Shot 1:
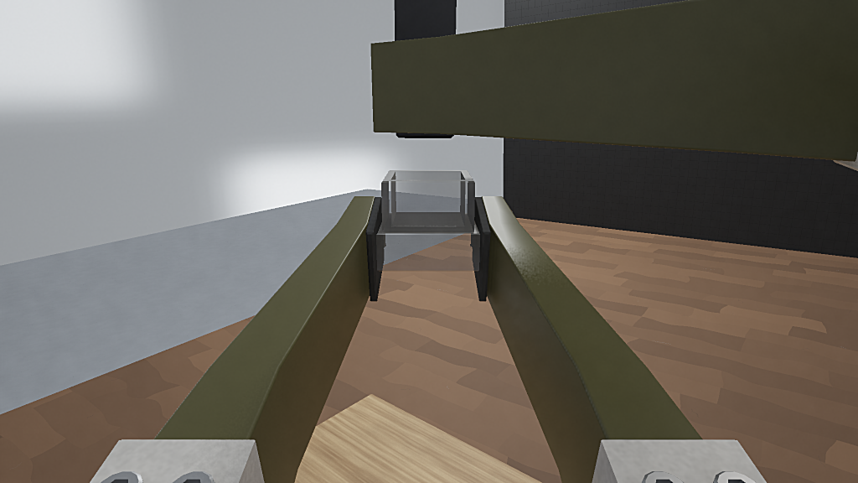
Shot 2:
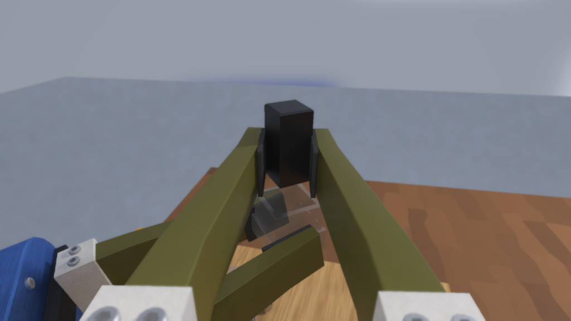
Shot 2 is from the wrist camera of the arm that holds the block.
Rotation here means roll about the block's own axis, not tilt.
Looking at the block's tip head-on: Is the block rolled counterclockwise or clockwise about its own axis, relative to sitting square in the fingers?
Clockwise
